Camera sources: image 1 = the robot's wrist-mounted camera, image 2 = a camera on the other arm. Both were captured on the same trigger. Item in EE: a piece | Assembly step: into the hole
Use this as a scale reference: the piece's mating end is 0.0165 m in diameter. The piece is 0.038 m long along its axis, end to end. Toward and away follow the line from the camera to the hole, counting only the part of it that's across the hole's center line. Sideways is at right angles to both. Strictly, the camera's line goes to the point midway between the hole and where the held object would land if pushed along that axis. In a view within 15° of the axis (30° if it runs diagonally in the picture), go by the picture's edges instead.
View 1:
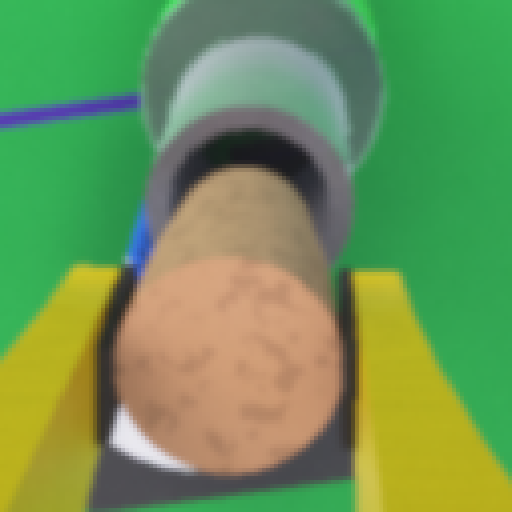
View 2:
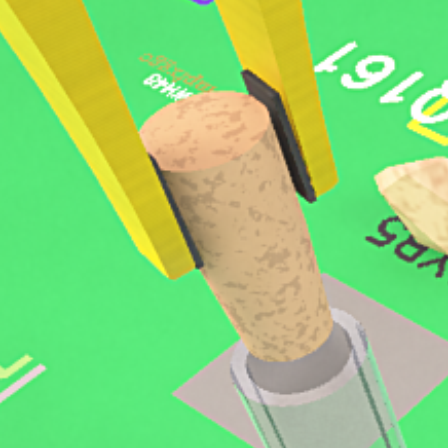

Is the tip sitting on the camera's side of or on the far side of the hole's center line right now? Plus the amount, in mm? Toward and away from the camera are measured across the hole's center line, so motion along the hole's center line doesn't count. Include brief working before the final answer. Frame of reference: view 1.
View 1: tip at [244, 233], hole at [249, 206]
View 2: tip at [288, 330], hole at [299, 354]
Let g be the gap along the axis, d the offset away from view 1's camera, and s the offset to the right in view 1
s ≈ -0.2 mm
In view 1 it looks 2.7 mm out along the axis: 0.28 g + 0.96 d = 2.7
In view 2 it looks 4.0 mm out along the axis: 0.72 g - 0.68 d + 0.14 s = 4.0
Solving: g = 6.5 mm, d = 0.9 mm
=> 0.9 mm to the far side
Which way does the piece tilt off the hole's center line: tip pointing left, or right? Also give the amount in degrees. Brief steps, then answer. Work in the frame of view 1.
Tip at [244, 233]
30 mm back along its center line: [232, 332]
If it were straight, that would be at [231, 341]
The difference has a component of 0.2 px right
At about 12.31 px/mm, that's 0.2 / 12.31 = 0.0 mm
Its tail end leans asin(0.0 / 30) = 0° that way
=> 0°
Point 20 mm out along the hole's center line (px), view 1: [242, 267]
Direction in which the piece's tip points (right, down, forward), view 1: [-0.01, -0.18, 0.98]
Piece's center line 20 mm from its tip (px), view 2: [246, 232]
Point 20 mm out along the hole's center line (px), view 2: [260, 263]
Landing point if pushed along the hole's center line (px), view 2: [300, 358]
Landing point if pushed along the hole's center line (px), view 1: [246, 214]
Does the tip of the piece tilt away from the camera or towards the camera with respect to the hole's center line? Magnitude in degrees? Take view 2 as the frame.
2° towards
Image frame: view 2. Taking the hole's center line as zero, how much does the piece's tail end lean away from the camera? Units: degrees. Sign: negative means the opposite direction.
2
